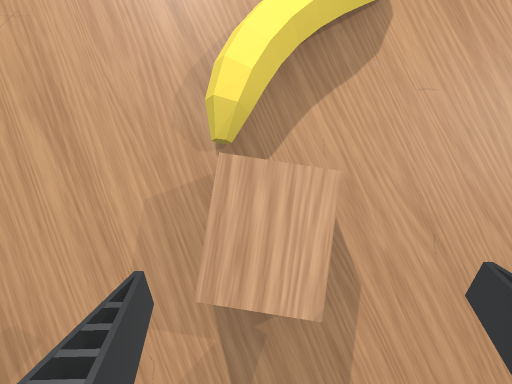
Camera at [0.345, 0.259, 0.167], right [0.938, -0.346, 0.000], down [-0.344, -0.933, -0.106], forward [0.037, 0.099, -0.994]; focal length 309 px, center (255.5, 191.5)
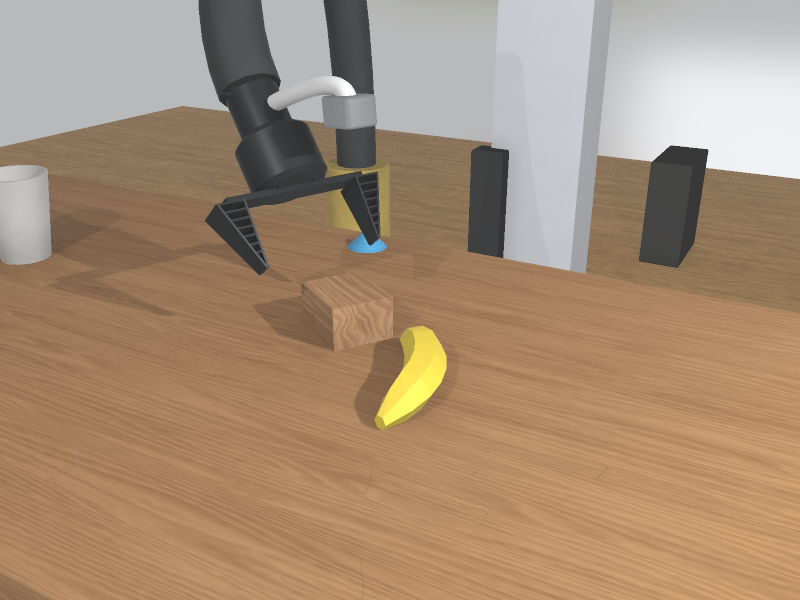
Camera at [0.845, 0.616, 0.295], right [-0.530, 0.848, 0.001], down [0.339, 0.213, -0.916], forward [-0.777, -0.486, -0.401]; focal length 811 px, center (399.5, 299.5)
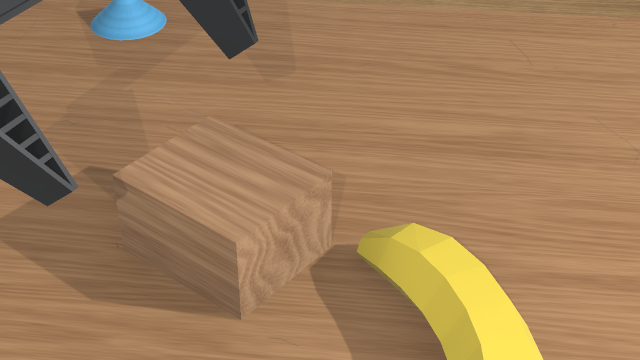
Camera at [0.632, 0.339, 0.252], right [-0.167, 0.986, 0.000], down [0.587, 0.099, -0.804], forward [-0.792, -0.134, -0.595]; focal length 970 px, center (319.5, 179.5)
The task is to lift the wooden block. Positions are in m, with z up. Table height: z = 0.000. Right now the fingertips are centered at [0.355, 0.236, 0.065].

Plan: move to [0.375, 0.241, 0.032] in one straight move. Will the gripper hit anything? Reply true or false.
true

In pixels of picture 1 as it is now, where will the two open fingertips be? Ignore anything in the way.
[216, 242] and [458, 236]

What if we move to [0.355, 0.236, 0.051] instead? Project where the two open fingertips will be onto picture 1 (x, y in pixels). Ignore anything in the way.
[162, 280] and [447, 272]

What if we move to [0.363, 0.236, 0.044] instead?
[187, 269] and [456, 262]

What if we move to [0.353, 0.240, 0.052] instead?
[152, 271] and [440, 263]

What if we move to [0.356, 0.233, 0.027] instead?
[181, 275] and [417, 268]

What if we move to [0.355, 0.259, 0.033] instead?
[156, 219] and [399, 213]

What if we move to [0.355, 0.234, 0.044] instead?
[168, 281] and [438, 274]
